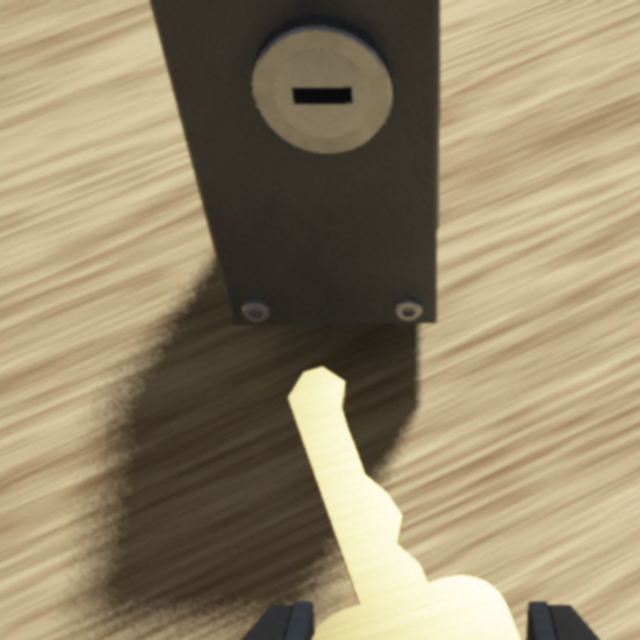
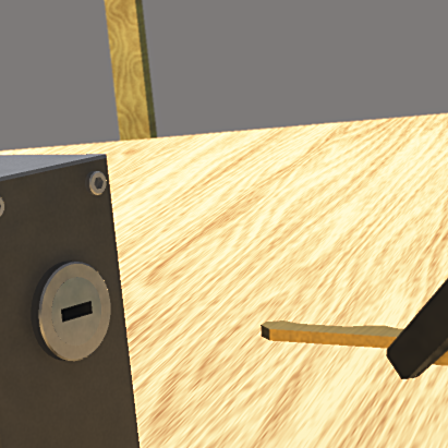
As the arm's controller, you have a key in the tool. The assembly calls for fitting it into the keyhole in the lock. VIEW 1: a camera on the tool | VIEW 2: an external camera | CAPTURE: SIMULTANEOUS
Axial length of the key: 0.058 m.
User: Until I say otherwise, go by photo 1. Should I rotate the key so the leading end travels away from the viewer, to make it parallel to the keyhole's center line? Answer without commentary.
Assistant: yes

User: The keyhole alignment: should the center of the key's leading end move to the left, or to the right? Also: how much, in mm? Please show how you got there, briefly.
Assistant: Leading end at (314,375), keyhole at (322,95)
Gap along the axis ≈ 51.5 mm
Pushed straight in, it lands at (328,103)
Its miss has a component of 6.6 px to the right
Scale that way ≈ 6.69 px/mm
Offset = 6.6 / 6.69 = 1.0 mm
So: 1.0 mm left

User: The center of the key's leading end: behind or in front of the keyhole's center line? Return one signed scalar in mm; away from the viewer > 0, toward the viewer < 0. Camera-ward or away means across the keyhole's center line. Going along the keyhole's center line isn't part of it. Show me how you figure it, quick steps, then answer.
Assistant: Photo 1: leading end at (314,375), keyhole at (322,95)
Photo 2: leading end at (263,329), keyhole at (76,311)
Let g be the gap along the axis, d the offset away from photo 1's camera, and s the offset to the right in photo 1
s ≈ 1.0 mm
In photo 1 it looks 32.1 mm out along the axis: 0.61 g + 0.8 d = 32.1
In photo 2 it looks 1.0 mm across the axis (down is positive): 0.99 d - 0.11 s = 1.0
Solving: g = 51.2 mm, d = 1.1 mm
So: 1.1

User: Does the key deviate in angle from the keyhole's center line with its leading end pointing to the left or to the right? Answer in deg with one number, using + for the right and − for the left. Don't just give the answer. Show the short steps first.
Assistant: Leading end at (314,375)
30 mm back along its center line: (386,574)
If it were straight, that would be at (303,577)
The difference has a component of 83.0 px to the right
At about 8.34 px/mm, that's 83.0 / 8.34 = 10.0 mm
Its rear end leans asin(10.0 / 30) = 19° that way, so its leading end points to the left
So: -19
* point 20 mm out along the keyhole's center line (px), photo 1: (316,192)
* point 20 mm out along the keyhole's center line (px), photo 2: (144,315)
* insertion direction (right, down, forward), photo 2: [-0.74, 0.02, 0.67]
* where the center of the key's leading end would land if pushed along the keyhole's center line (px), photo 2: (80,316)
